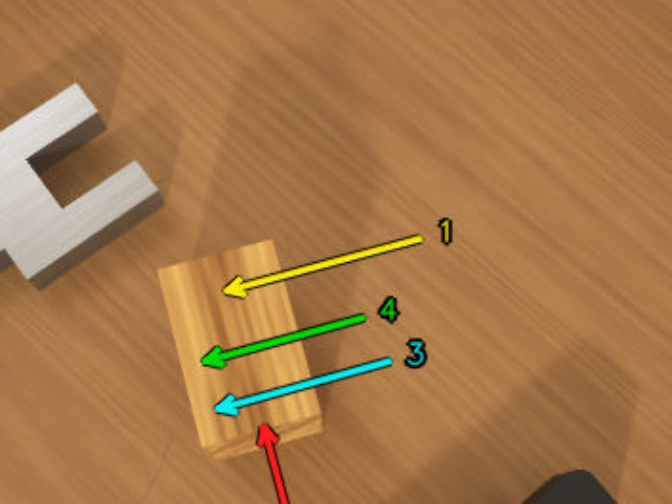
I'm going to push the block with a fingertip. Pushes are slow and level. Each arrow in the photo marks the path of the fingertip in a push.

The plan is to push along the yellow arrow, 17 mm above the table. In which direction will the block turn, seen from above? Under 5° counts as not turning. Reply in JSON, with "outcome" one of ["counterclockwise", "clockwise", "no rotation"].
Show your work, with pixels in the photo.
The push goes from (419, 238) to (227, 290).
In the photo, it goes mostly left.
The center of mass is at (244, 355).
The push's line passes above the center of mass.
Pushing left, above the center of mass, turns it counterclockwise.
Answer: {"outcome": "counterclockwise"}
